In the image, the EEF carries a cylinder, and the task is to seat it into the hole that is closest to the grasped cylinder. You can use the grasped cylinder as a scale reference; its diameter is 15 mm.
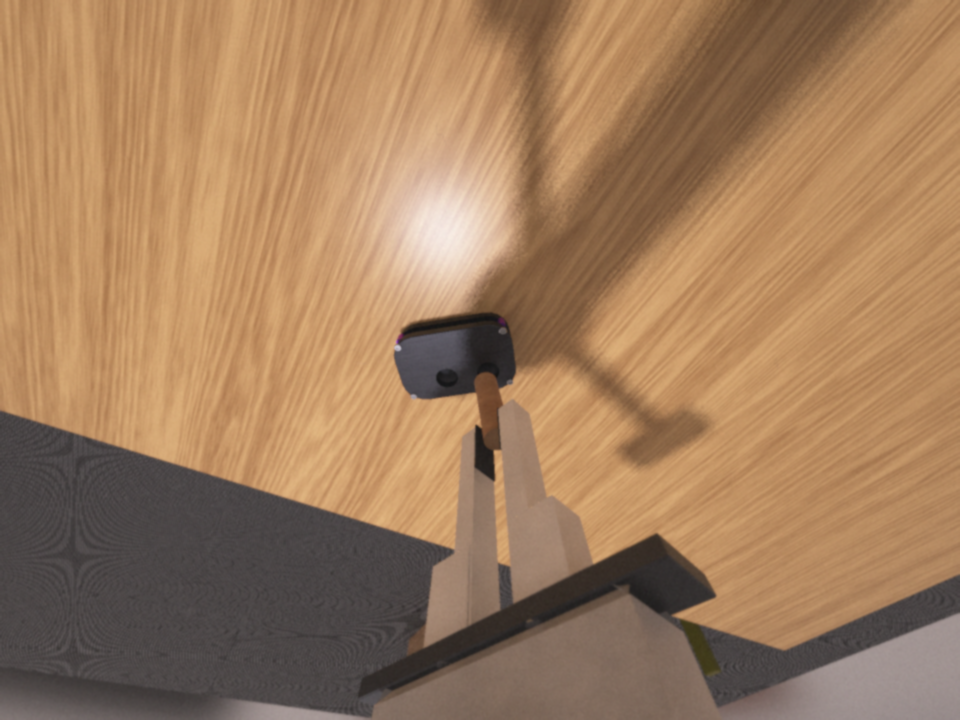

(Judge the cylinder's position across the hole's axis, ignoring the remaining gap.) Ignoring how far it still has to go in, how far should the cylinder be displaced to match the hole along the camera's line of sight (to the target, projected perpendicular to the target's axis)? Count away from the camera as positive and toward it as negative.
-3 mm

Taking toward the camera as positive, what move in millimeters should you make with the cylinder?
3 mm

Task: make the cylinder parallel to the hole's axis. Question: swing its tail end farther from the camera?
Yes

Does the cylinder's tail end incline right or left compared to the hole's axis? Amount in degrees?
4 deg right

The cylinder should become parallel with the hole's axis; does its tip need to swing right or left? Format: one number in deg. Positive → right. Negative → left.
4

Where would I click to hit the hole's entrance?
(488, 371)

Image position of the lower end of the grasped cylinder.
(485, 382)

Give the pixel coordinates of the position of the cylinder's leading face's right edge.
(496, 380)

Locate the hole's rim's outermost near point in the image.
(487, 362)

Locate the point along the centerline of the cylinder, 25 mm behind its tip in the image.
(490, 402)

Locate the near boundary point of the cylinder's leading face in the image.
(484, 372)

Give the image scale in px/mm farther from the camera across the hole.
1.2

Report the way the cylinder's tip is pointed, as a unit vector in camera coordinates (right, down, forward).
[-0.10, -0.44, 0.89]

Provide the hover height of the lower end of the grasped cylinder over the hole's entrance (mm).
8

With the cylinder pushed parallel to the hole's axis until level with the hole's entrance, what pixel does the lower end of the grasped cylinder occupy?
(485, 375)

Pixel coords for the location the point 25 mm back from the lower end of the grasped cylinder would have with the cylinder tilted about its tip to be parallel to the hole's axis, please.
(487, 405)
